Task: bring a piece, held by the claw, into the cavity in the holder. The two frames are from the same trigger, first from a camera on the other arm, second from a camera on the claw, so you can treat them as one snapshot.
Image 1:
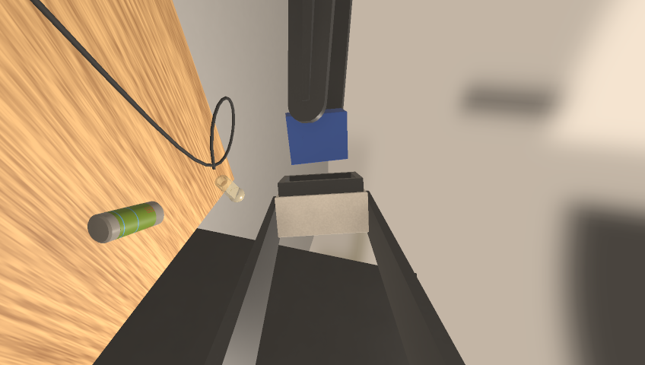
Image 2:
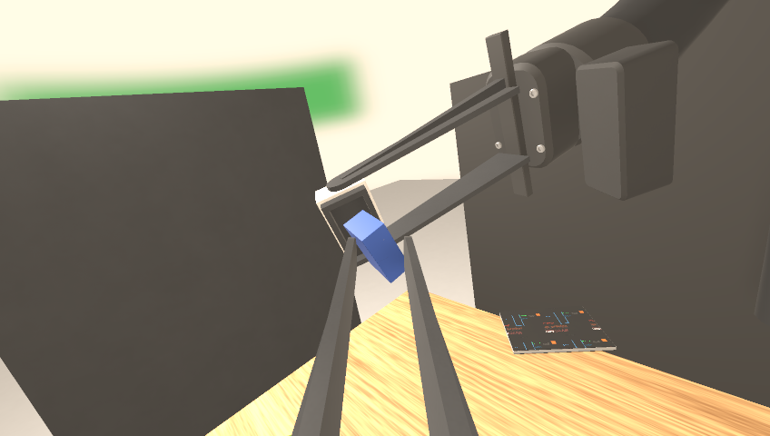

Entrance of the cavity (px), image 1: [320, 176]
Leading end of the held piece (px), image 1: [318, 158]
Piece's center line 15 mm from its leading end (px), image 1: [316, 125]
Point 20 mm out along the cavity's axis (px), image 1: [317, 133]
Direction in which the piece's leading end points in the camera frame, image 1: [0.06, 0.91, 0.41]
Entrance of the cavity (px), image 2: [359, 230]
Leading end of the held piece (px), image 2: [366, 237]
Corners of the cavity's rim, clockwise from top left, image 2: [328, 211], [362, 195], [387, 247], [356, 262]
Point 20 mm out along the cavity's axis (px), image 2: [367, 250]
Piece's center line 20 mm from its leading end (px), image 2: [387, 254]
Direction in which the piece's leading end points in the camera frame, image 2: [-0.47, -0.28, 0.84]
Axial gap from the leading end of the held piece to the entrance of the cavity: 8.9 mm
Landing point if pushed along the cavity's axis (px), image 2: [363, 229]
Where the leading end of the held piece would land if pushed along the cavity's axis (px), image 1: [319, 177]

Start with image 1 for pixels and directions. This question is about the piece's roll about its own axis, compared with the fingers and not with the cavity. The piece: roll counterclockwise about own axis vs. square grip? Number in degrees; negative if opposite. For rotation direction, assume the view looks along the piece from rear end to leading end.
30

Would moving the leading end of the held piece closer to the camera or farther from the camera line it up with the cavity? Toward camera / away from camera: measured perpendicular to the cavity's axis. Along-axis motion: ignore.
Farther

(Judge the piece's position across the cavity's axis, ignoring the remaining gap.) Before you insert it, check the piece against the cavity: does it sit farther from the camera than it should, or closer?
Closer

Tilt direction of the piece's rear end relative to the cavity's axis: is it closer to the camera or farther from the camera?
Closer

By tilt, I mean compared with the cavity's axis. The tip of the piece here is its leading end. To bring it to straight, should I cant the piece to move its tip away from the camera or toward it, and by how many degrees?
Tip toward the camera, 15°

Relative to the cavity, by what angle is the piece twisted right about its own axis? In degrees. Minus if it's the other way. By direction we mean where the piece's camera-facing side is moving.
7

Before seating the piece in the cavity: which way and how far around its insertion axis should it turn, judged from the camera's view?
clockwise 7°

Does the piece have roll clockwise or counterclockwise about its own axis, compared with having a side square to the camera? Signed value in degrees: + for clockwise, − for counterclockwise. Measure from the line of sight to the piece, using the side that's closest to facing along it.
-6
